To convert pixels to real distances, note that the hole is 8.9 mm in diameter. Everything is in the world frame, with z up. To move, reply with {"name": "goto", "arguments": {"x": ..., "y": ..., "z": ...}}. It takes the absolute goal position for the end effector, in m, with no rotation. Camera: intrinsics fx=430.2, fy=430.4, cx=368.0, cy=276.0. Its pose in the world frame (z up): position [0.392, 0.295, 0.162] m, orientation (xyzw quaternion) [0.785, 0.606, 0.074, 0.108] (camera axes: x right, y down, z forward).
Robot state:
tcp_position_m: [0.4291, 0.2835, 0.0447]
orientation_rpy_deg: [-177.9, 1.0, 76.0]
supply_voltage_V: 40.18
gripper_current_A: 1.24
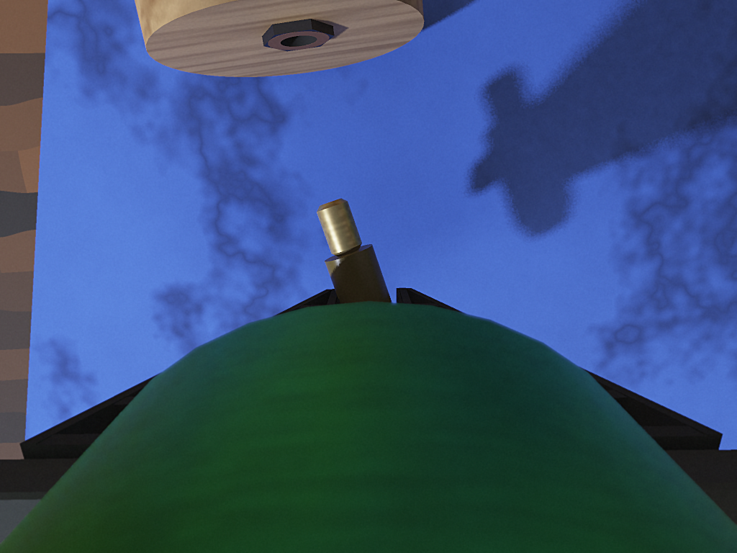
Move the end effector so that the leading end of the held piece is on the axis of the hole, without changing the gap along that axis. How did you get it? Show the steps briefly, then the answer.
Now at [0.4291, 0.2835, 0.0447]
Move by [-0.0003, -0.0021, -0.0022]
x: 0.4291 - 0.0003 = 0.4288
y: 0.2835 - 0.0021 = 0.2814
z: 0.0447 - 0.0022 = 0.0425
Final answer: {"name": "goto", "arguments": {"x": 0.4288, "y": 0.2814, "z": 0.0425}}
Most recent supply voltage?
40.18 V
